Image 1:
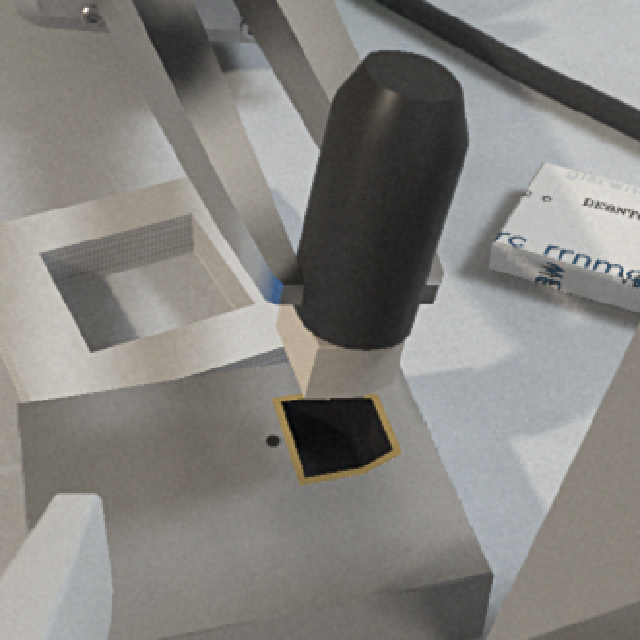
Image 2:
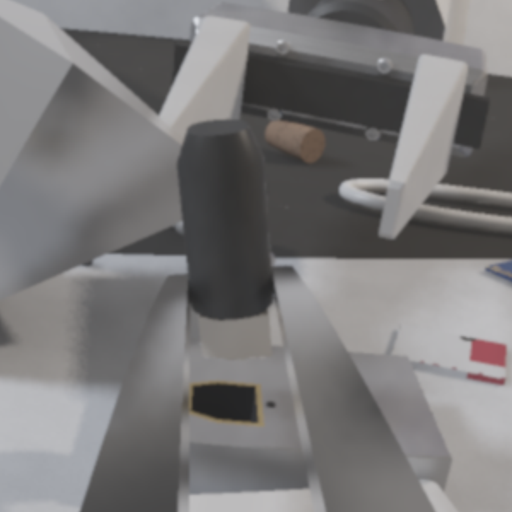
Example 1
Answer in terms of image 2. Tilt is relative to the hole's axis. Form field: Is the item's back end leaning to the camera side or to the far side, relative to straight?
The back end leans 2° to the camera side.
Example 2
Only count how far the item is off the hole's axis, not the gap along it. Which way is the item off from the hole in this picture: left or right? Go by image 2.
right
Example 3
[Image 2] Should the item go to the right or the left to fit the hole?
It should go to the left.
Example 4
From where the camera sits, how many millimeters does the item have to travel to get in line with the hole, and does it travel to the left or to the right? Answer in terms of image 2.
0.8 mm, to the left
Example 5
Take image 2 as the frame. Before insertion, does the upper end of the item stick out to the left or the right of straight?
left
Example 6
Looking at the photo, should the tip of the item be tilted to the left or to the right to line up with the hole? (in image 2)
To the left.
